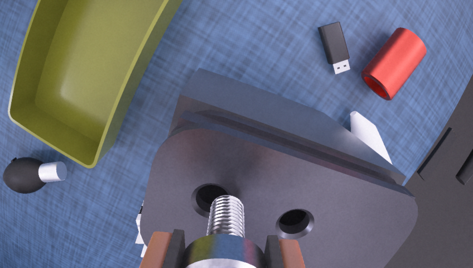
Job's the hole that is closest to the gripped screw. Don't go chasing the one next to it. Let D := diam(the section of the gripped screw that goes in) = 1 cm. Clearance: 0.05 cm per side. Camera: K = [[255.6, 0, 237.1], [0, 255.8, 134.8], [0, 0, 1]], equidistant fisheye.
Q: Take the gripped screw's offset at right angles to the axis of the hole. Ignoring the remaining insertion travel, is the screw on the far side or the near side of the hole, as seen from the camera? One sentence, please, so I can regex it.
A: It is on the near side.
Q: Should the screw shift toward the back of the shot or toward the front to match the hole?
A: Toward the back
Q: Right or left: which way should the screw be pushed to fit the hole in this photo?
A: It should be pushed to the left.
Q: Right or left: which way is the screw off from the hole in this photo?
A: It's off to the right.
